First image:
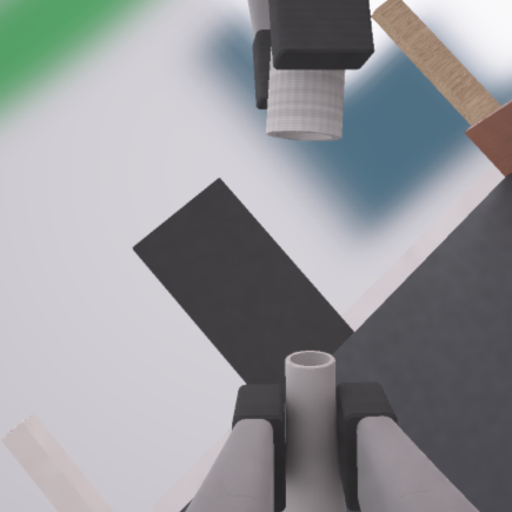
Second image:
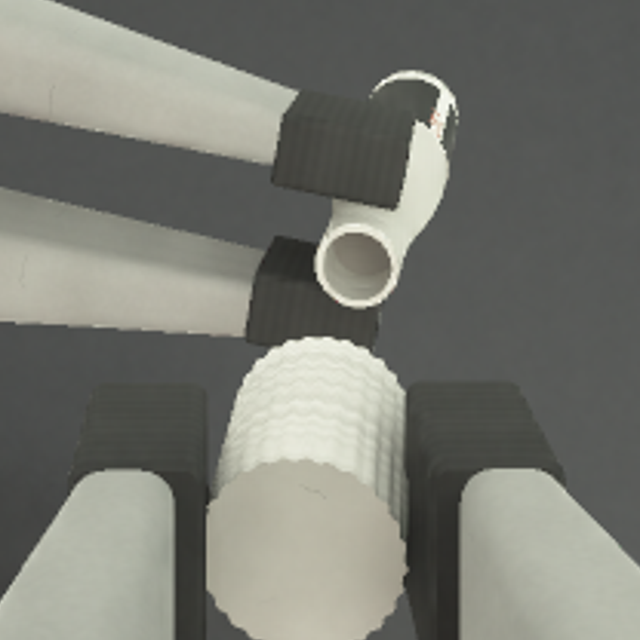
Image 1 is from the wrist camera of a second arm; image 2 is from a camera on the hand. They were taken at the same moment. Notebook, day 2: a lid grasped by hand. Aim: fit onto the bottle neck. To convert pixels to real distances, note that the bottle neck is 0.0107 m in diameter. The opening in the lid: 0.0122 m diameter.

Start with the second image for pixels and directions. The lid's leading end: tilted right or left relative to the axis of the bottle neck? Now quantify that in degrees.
Left, 5°

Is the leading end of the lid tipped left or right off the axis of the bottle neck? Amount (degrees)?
Left, 5°

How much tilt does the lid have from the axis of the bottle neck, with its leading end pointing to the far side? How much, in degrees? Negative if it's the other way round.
-4

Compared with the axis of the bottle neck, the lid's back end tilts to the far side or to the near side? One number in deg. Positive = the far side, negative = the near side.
+4

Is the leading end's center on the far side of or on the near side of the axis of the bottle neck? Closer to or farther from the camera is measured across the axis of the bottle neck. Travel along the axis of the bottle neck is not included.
Near side

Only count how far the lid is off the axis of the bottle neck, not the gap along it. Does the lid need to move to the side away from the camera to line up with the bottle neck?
Yes
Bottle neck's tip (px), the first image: [310, 358]
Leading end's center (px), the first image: [303, 136]
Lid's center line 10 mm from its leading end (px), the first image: [306, 91]
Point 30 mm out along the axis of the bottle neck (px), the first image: [308, 220]
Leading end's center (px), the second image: [323, 420]
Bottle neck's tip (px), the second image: [357, 266]
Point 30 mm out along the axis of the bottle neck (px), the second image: [325, 351]
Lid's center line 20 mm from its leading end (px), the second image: [303, 543]
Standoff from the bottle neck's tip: 48.2 mm
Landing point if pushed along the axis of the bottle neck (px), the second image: [374, 265]
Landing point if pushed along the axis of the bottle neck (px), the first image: [307, 355]

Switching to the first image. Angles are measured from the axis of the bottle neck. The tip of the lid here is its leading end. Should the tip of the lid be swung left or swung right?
It should be swung right.

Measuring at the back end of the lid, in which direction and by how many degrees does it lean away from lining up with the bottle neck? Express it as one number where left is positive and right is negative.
-4°

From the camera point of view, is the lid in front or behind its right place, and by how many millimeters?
Behind, 2.1 mm
